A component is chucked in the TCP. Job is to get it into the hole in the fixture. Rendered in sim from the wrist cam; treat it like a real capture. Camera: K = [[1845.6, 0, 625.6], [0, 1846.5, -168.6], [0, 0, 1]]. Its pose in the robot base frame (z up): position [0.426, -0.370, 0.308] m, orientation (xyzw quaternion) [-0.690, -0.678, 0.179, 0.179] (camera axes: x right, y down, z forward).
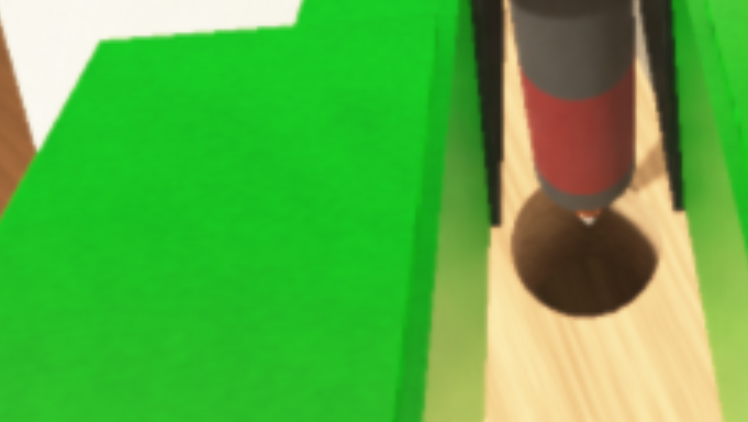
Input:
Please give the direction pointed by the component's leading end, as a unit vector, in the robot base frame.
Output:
[-0.01, 0.00, -1.00]

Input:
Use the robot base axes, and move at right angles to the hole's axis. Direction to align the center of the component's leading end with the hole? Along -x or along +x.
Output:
+x

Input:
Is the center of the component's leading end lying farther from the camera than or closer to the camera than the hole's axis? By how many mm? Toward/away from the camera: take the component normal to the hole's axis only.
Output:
2.1 mm farther

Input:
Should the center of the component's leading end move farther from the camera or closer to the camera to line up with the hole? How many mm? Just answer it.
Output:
2.1 mm closer

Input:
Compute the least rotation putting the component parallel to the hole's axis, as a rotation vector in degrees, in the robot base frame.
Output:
[0, -1, 0]

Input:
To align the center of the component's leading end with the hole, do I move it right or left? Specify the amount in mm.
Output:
0.7 mm left

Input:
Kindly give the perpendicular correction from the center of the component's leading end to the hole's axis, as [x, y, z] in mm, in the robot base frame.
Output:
[2.1, -0.5, 0.0]

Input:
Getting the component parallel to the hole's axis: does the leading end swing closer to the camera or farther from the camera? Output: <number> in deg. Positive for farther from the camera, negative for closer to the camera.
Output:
-1
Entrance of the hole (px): (586, 242)
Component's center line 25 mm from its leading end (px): (584, 156)
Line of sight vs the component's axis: 17 degrees
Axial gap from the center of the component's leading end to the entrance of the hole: 4.0 mm
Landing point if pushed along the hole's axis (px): (589, 226)
